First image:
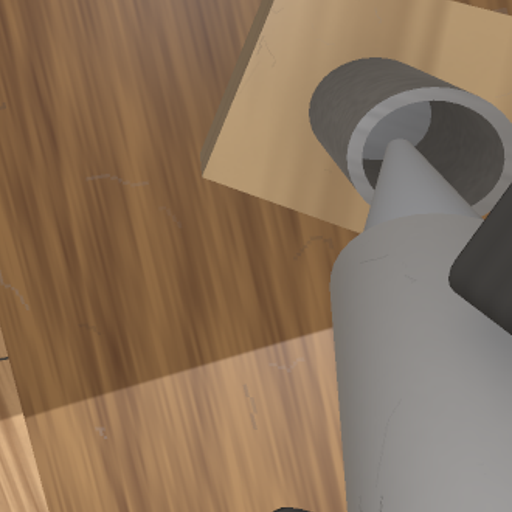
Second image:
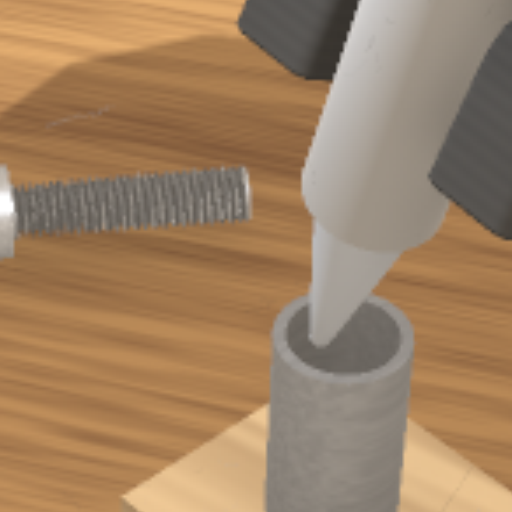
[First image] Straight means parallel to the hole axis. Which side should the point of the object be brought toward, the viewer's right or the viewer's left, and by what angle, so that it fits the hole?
The viewer's left, 5°
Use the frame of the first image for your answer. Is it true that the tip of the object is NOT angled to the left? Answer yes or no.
yes
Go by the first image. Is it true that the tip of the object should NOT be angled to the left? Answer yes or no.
no
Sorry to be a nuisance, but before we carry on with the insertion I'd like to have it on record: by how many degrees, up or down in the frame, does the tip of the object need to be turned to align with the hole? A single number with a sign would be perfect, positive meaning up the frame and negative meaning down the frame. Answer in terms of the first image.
-14°
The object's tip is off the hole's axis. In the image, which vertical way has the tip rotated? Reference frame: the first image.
Up
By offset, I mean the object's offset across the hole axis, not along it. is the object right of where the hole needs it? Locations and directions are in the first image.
no
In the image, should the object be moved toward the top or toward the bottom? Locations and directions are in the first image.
Bottom
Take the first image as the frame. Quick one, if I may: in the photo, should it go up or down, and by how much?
Down, 1 mm
